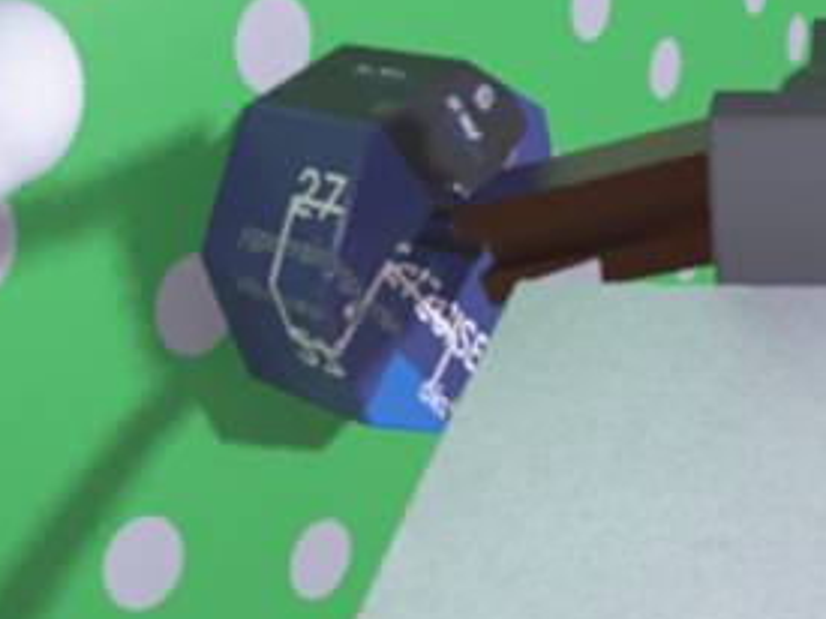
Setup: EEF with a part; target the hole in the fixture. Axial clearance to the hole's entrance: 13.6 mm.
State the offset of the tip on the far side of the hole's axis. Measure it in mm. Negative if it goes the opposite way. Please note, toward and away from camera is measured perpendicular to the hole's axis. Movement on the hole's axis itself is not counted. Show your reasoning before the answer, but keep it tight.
Tip at (492, 237), hole at (450, 249)
Gap along the axis ≈ 13.6 mm
Pushed straight in, it lands at (441, 225)
Its miss has a component of 13.8 px closer to the camera
Scale that way ≈ 2.93 px/mm
Offset = 13.8 / 2.93 = 4.7 mm
Answer: -4.7
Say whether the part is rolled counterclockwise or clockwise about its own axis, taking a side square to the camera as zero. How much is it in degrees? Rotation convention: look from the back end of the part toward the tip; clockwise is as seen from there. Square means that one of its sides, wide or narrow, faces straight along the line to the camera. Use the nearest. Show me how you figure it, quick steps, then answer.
Across its tip, its midline runs from (473, 193) to (512, 280)
Square to the camera, that would run from (482, 189) to (504, 285)
So it's rolled about 19° counterclockwise
Answer: 19° counterclockwise
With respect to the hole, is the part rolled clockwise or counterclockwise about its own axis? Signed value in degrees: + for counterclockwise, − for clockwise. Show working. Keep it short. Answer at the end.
Across its tip, its midline runs from (473, 193) to (512, 280)
Matched to the hole, that would run from (464, 209) to (520, 264)
So it's rolled about 29° clockwise
Answer: -29
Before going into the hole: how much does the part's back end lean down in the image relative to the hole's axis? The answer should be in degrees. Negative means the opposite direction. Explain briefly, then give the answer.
Tip at (492, 237)
30 mm back along its center line: (619, 209)
If it were straight, that would be at (620, 267)
The difference has a component of 56.0 px up in the image
At about 5.36 px/mm, that's 56.0 / 5.36 = 10.4 mm
Its back end leans asin(10.4 / 30) = 20° that way, so its tip points down in the image
Answer: -20
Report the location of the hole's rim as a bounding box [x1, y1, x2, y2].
[403, 186, 492, 311]
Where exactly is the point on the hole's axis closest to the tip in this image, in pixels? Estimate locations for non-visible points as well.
(500, 262)
